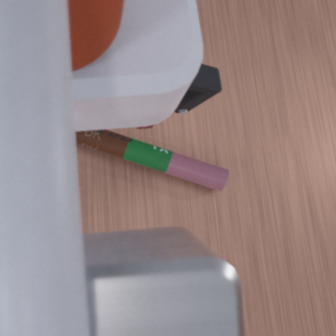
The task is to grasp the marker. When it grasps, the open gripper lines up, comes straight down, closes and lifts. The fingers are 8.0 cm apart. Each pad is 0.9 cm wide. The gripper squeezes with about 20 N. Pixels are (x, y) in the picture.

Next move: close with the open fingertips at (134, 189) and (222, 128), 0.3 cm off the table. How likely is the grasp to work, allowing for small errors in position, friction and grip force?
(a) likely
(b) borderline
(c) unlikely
a
